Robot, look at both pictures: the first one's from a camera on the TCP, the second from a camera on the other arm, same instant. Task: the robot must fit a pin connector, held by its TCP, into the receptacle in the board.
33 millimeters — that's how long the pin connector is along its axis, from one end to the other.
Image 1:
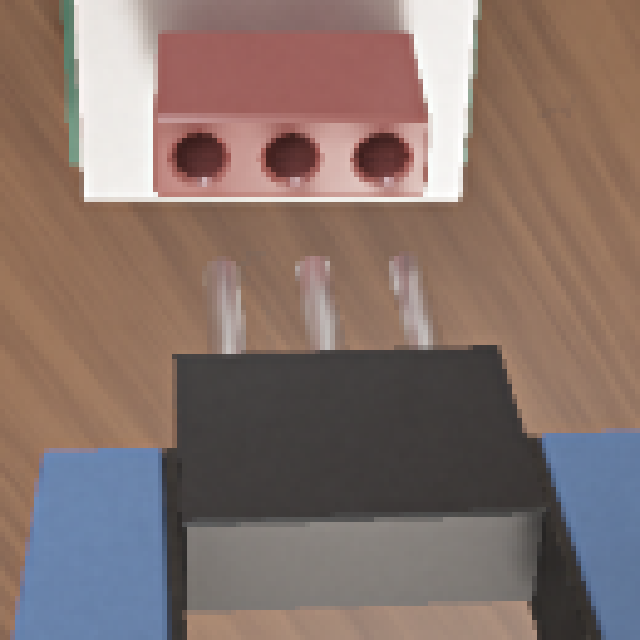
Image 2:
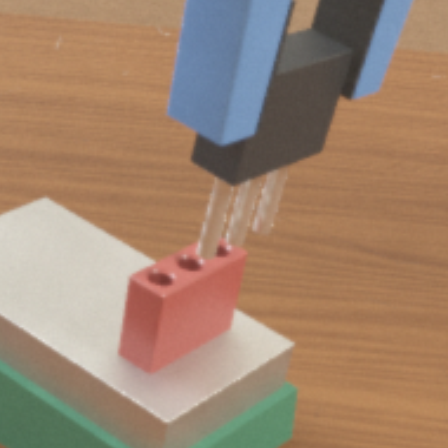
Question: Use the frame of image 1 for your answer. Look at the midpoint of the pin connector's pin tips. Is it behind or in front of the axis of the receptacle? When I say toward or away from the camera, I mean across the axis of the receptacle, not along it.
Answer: behind
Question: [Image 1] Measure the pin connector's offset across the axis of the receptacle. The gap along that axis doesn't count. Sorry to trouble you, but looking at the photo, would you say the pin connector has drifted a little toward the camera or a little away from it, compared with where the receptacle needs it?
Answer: away
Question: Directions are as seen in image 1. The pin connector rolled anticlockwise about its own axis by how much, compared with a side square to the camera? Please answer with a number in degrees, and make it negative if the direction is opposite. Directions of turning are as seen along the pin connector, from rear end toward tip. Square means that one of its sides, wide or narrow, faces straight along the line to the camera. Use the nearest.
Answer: -9
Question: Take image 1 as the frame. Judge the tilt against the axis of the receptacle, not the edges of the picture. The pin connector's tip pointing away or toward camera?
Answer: toward
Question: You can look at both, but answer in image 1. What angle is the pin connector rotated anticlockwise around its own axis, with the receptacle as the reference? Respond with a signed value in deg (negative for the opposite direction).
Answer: 0
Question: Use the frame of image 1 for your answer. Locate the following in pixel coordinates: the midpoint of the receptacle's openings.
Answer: (290,159)
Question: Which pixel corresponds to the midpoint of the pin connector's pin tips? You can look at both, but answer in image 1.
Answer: (313,270)
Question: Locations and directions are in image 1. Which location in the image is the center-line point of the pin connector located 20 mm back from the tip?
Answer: (340,431)
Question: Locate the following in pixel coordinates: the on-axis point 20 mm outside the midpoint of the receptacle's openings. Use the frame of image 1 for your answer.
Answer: (301,294)
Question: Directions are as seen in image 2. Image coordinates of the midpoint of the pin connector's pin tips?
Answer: (234,242)
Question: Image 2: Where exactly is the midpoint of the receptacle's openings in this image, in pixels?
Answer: (190,262)
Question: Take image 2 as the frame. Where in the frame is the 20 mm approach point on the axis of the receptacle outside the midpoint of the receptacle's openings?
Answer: (209,157)
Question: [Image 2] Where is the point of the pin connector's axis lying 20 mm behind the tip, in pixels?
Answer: (264,132)
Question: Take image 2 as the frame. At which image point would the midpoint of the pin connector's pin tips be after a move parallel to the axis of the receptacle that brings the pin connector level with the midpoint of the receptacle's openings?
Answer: (226,276)
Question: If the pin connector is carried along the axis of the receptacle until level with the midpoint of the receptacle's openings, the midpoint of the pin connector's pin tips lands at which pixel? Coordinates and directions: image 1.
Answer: (309,225)
